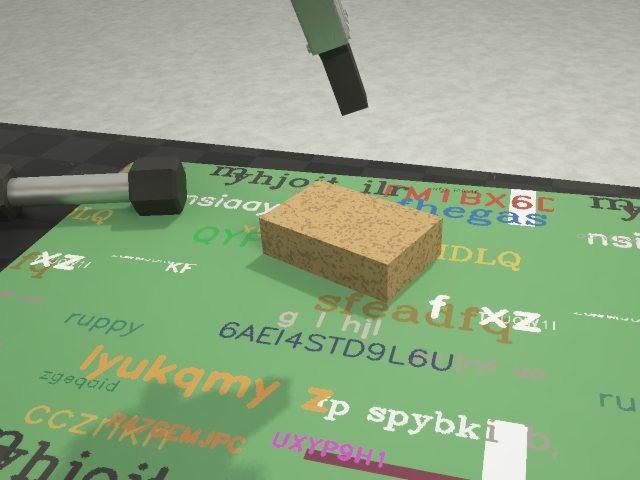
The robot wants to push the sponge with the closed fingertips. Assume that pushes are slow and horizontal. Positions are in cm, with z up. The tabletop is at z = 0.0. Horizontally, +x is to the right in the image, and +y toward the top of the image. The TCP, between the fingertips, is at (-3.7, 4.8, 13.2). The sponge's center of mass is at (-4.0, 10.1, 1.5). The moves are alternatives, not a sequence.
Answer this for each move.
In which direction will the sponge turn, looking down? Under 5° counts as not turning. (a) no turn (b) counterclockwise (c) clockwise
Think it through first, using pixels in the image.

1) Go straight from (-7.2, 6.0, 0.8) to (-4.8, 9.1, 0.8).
Center of mass: (350, 236)
Path: (304, 279) to (340, 252)
The line of the push goes through the center of mass.
That leaves almost no lever to turn it.
Answer: a

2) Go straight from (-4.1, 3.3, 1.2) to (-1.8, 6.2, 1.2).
Center of mass: (350, 236)
Path: (353, 297) to (385, 270)
Looking along the push, its line passes 4.1 cm right of the center of mass.
Pushing on the right turns it counterclockwise.
Answer: b

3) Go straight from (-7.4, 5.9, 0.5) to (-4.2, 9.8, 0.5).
Center of mass: (350, 236)
Path: (301, 284) to (348, 251)
Looking along the push, its line passes 0.1 cm right of the center of mass.
That leaves almost no lever to turn it.
Answer: a

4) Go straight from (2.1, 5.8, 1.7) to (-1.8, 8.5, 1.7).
Center of mass: (350, 236)
Path: (445, 263) to (382, 244)
Looking along the push, its line passes 0.2 cm left of the center of mass.
That leaves almost no lever to turn it.
Answer: a

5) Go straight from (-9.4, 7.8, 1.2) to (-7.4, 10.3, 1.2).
Center of mass: (350, 236)
Path: (272, 261) to (302, 240)
Looking along the push, its line passes 2.8 cm left of the center of mass.
Pushing on the left turns it clockwise.
Answer: c

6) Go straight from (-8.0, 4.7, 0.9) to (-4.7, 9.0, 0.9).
Center of mass: (350, 236)
Path: (291, 290) to (340, 252)
Looking along the push, its line passes 0.1 cm right of the center of mass.
That leaves almost no lever to turn it.
Answer: a

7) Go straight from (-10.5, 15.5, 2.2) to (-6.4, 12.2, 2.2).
Center of mass: (350, 236)
Path: (263, 195) to (315, 214)
Looking along the push, its line passes 0.1 cm left of the center of mass.
That leaves almost no lever to turn it.
Answer: a
